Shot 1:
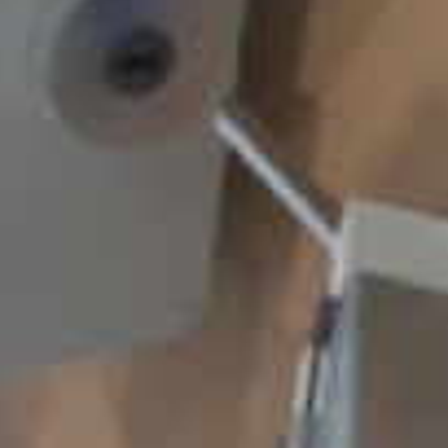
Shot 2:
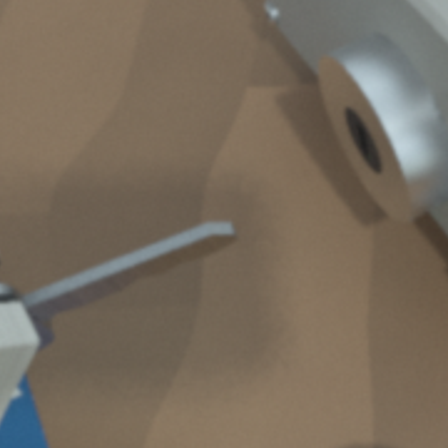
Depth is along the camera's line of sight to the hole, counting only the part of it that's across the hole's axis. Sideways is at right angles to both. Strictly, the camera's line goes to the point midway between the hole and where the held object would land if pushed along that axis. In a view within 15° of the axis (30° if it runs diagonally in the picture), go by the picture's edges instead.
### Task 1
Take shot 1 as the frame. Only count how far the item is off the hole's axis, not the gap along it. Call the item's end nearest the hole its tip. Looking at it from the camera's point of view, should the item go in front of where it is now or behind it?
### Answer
behind
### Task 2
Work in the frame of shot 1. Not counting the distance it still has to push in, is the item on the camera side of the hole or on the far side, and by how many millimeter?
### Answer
On the camera side, 3.7 mm.
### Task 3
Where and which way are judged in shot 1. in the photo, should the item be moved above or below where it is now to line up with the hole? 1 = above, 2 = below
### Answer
2
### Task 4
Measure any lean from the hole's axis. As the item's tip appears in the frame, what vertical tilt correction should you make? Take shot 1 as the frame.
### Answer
Tip tilted down
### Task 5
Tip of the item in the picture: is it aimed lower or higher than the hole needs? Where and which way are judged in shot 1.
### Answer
higher
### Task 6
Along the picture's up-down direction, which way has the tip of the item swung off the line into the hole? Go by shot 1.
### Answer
Upward
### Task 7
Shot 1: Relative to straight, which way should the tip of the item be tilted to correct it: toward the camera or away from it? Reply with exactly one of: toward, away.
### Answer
away
